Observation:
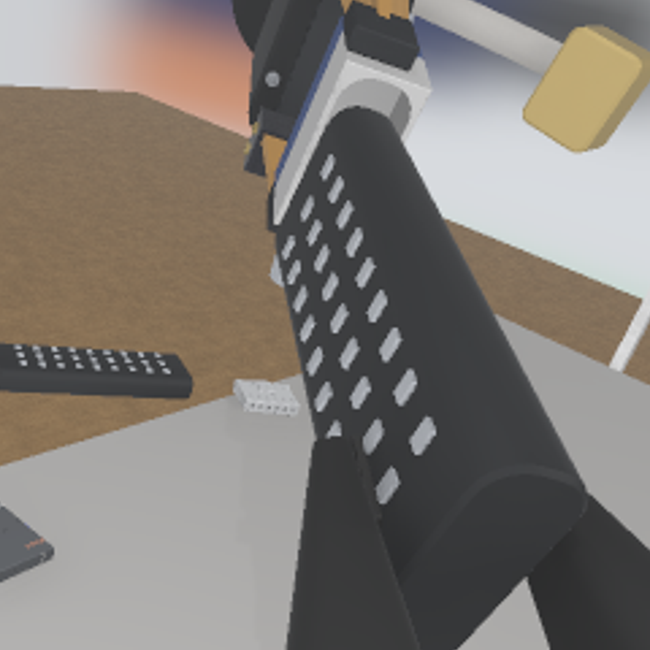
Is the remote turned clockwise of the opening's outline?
Yes.
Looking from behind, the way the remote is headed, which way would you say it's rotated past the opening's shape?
Clockwise.
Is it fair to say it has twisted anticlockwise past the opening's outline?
No
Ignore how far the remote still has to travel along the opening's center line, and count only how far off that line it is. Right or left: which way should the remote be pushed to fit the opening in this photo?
It should be pushed to the right.
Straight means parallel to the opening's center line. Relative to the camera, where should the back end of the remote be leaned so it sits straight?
Away from the camera
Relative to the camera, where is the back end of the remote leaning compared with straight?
Toward the camera
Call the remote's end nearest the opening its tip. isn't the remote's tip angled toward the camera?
no
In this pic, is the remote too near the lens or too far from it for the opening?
Too near
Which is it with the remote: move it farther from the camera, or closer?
Move it farther from the camera, 4 mm.
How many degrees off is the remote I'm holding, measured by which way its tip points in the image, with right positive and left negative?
-6.6°
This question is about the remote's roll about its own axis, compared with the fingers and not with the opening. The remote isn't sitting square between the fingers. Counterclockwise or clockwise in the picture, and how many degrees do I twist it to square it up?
Counterclockwise, 19.1°
